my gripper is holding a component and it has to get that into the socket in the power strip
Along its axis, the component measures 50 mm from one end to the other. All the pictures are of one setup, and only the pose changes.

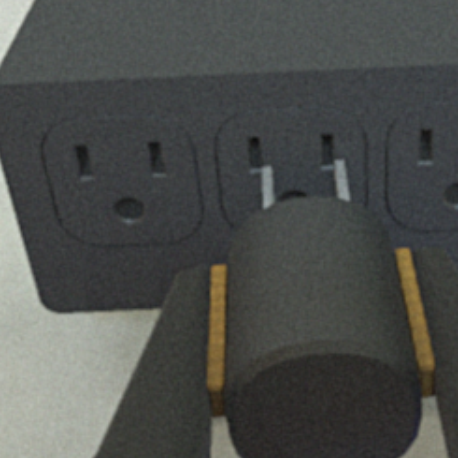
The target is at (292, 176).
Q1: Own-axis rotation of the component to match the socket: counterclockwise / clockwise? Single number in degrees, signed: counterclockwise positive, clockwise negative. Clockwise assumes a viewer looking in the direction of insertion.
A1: -1.4

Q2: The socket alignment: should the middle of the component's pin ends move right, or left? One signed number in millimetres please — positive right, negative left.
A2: -2.4

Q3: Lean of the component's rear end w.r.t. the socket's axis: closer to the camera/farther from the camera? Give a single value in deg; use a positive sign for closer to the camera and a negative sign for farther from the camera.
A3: 0.7

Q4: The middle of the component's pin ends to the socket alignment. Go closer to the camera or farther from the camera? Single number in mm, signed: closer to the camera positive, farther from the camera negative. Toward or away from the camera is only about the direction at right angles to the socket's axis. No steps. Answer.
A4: 4.6

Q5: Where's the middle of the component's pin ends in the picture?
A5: (306, 200)

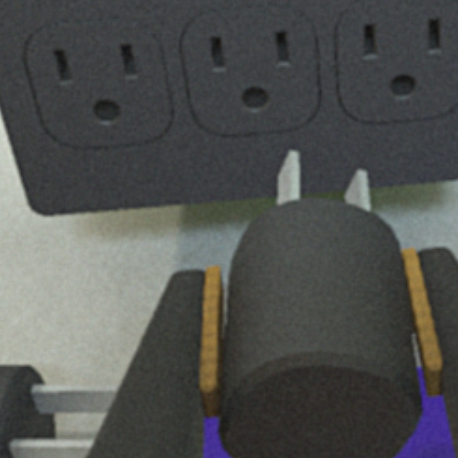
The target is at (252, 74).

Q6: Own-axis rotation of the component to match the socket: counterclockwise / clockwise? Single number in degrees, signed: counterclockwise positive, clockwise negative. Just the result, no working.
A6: 24.0

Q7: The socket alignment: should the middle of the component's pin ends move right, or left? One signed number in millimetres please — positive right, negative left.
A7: -10.0

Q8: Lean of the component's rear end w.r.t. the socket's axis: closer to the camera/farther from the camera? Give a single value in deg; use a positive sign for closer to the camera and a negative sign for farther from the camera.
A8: -2.7

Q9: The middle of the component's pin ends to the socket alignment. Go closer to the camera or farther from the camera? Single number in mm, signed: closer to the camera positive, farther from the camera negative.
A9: 9.7

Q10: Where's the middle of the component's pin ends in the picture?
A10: (312, 194)

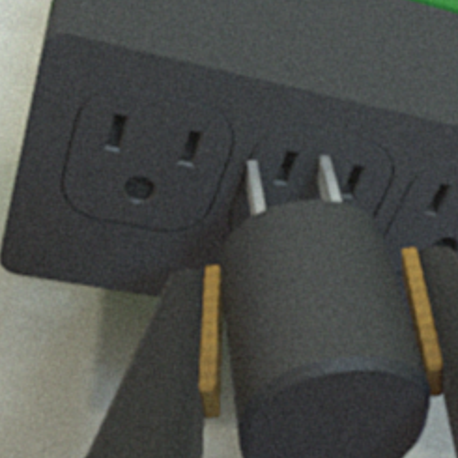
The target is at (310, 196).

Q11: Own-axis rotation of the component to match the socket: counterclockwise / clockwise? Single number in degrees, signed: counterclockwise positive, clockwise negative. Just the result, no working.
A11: -16.6

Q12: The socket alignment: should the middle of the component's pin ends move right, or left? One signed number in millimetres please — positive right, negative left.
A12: 4.2

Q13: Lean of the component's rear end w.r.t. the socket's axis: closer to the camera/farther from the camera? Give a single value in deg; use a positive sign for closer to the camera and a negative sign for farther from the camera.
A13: -2.8

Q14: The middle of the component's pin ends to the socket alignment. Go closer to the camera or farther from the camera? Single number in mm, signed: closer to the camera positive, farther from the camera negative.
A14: -2.6

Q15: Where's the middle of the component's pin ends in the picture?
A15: (286, 192)

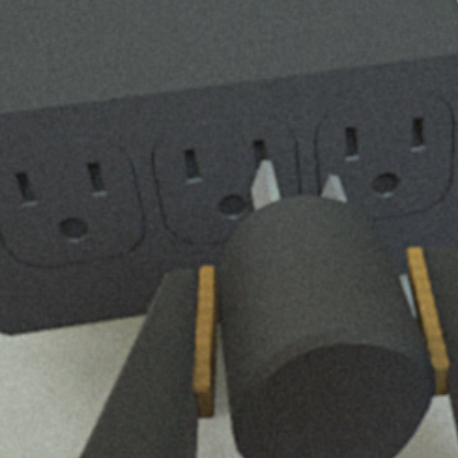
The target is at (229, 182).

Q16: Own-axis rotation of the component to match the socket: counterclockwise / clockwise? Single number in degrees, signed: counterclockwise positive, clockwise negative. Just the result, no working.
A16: 24.2

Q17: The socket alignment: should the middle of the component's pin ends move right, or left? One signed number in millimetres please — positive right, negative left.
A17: -9.5

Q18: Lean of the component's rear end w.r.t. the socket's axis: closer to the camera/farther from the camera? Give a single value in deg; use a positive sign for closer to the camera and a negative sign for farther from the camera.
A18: 3.5

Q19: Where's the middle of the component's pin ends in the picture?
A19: (285, 205)

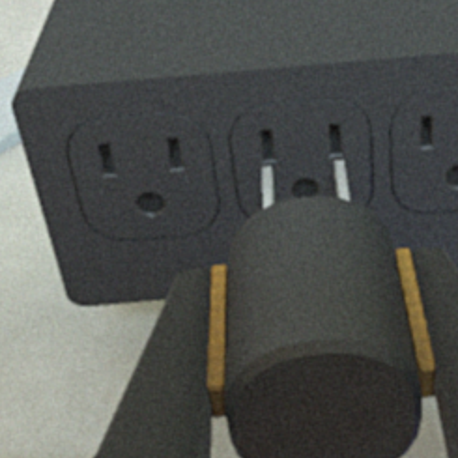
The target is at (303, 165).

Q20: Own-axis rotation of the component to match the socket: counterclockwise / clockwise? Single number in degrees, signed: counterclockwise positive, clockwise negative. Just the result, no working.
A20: 0.0

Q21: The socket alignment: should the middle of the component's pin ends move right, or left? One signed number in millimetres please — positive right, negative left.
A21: 0.0

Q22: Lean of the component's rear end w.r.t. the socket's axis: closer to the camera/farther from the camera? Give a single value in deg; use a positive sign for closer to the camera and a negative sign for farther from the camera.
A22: 0.0

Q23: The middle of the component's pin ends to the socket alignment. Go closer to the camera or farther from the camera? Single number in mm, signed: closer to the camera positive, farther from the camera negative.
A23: 0.0

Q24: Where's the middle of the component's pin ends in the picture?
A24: (306, 200)

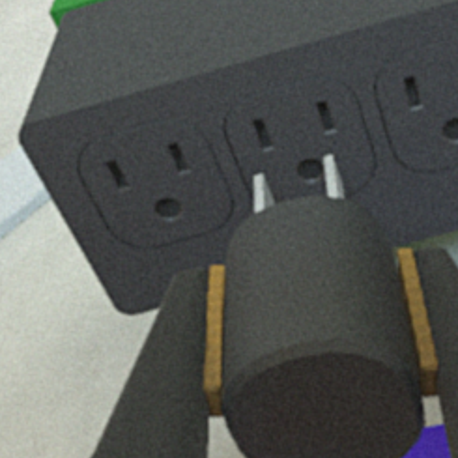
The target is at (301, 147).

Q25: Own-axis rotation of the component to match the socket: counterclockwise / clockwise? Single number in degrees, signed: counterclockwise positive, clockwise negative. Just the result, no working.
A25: 0.0

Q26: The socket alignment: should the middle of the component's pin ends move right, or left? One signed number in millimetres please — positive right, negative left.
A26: 0.0

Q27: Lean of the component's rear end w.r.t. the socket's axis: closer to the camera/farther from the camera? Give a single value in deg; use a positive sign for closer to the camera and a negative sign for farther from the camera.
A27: 0.1

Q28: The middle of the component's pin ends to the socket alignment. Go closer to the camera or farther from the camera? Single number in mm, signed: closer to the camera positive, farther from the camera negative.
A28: 0.0

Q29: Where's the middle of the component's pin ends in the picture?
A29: (306, 199)

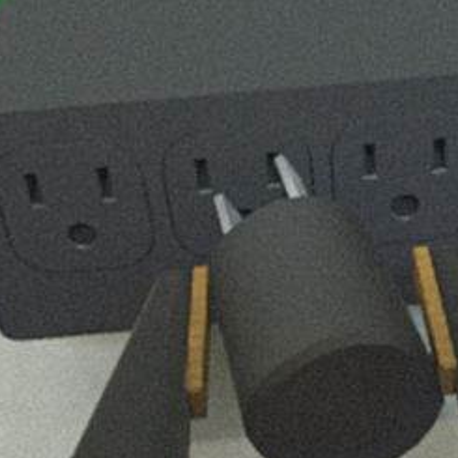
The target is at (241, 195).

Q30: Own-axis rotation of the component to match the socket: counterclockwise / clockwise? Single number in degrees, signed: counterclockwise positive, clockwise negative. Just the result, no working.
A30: -26.1

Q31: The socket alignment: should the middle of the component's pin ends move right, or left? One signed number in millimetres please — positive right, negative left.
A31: -5.5

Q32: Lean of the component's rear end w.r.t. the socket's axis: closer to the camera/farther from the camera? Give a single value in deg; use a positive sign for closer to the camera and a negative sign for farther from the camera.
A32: 0.7

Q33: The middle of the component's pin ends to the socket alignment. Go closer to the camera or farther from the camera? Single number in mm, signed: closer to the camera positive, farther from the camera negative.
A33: 0.2

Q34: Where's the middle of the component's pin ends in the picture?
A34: (271, 204)

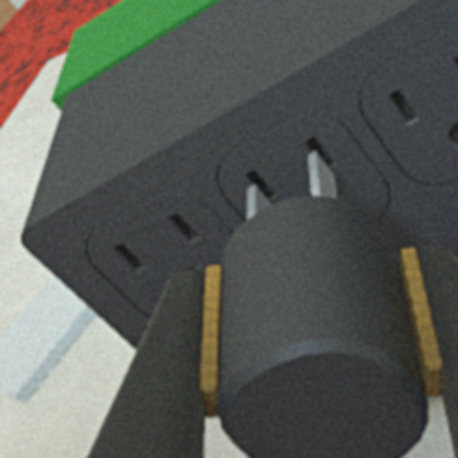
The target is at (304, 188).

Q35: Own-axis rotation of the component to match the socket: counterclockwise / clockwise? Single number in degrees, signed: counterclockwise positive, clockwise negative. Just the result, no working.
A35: 0.0

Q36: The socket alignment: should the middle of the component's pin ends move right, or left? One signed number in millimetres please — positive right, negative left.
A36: -0.1

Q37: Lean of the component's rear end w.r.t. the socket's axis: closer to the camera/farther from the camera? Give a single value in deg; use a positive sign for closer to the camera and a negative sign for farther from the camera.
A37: 0.1

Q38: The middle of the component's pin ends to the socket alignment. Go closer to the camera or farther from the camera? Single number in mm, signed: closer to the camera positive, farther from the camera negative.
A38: 0.0

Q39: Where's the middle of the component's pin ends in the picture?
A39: (306, 199)
